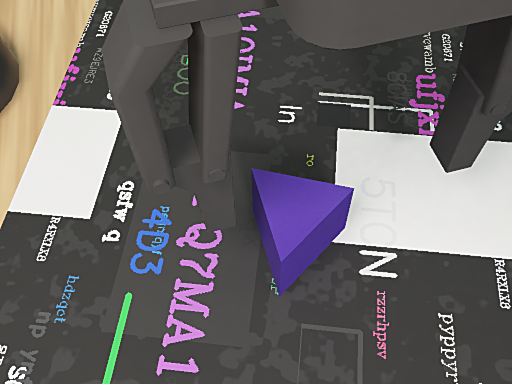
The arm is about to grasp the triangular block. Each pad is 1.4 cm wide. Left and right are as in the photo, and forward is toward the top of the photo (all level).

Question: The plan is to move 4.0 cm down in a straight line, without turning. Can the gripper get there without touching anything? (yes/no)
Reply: no
